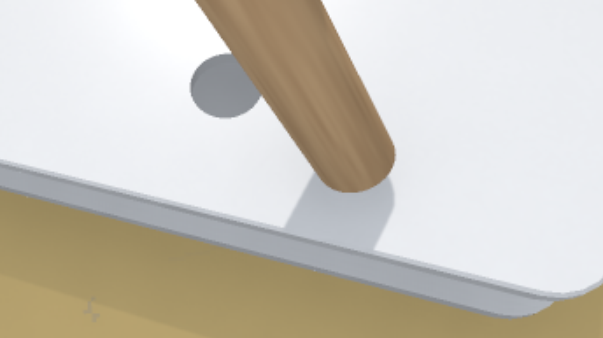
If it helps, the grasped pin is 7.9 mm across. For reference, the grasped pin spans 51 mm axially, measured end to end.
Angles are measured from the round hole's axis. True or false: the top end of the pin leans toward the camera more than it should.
False
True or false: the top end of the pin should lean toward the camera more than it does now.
True
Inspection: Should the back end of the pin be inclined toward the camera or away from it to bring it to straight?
The back end should be inclined 8° toward the camera.
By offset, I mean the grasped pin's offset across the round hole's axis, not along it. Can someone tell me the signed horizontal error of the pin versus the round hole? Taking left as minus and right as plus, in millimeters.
+14.1 mm
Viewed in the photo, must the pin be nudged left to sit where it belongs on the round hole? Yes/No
Yes
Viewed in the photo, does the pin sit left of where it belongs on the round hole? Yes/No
No
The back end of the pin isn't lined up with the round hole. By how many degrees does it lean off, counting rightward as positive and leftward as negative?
-22°
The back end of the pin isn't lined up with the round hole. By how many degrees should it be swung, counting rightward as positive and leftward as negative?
+22°
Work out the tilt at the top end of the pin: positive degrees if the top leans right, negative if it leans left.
-22°
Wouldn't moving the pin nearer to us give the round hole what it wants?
No
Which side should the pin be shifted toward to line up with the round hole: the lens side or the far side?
the far side
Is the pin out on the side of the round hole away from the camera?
No
